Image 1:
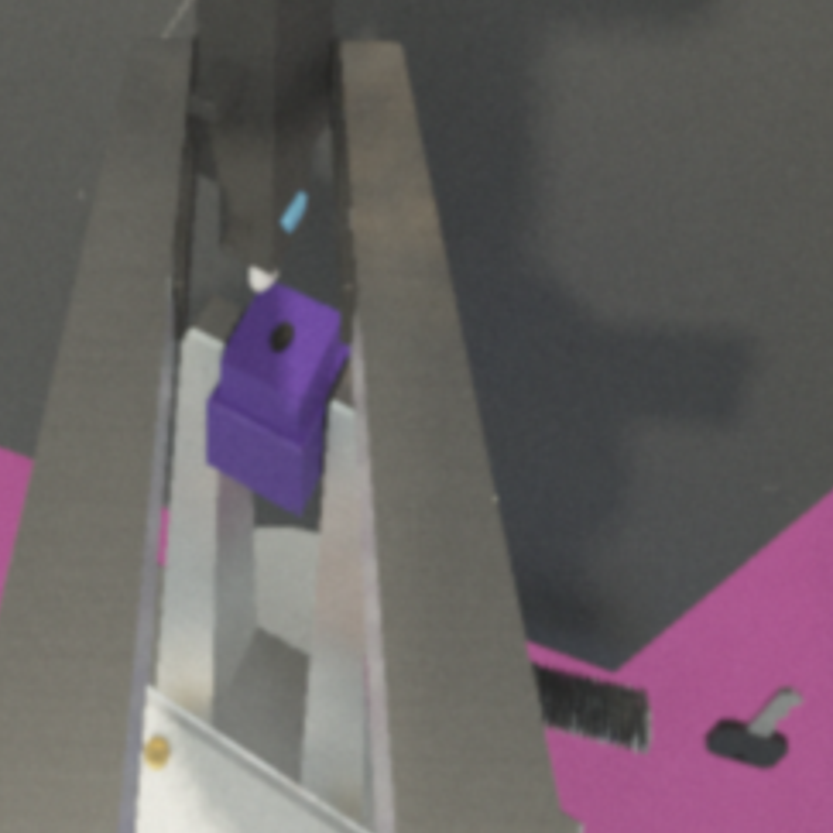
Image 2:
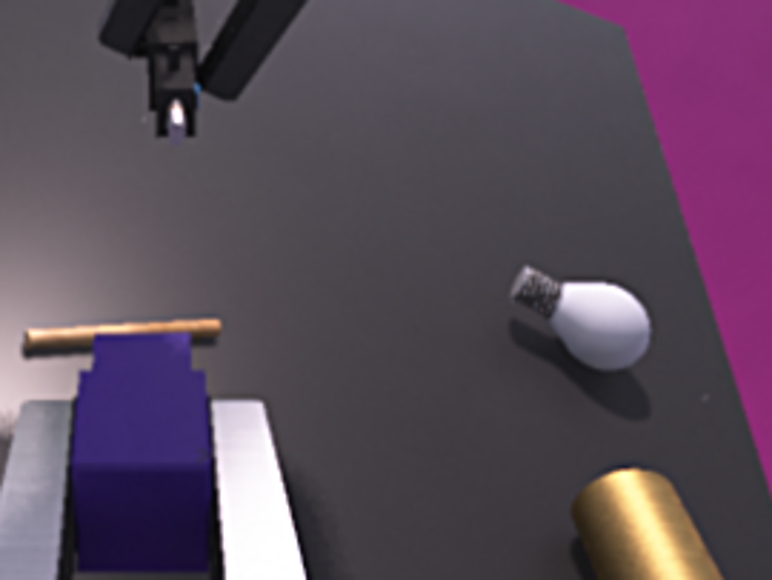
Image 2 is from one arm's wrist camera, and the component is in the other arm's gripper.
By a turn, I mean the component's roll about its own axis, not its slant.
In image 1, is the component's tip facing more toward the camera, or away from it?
away
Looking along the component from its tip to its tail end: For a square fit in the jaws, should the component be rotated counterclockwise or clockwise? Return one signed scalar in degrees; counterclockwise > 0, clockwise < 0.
-28
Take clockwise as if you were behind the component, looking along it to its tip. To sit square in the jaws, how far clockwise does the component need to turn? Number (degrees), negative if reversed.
-28
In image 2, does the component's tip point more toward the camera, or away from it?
toward
